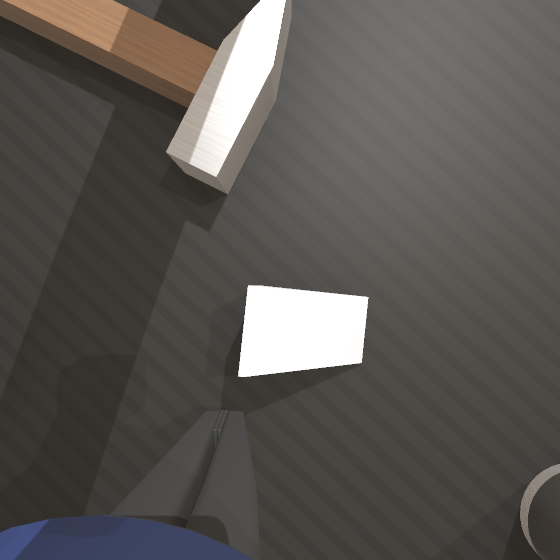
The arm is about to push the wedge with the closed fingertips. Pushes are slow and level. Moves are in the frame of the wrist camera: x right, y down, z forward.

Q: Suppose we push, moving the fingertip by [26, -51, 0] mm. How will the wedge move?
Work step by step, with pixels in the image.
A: The push goes from [224, 422] to [282, 311].
In the image, it goes mostly up.
The center of mass is at [294, 325].
The push's line passes left of the center of mass.
Pushing up, left of the center of mass, turns it clockwise.
Answer: It slides, and turns clockwise by about 25° (seen from above).
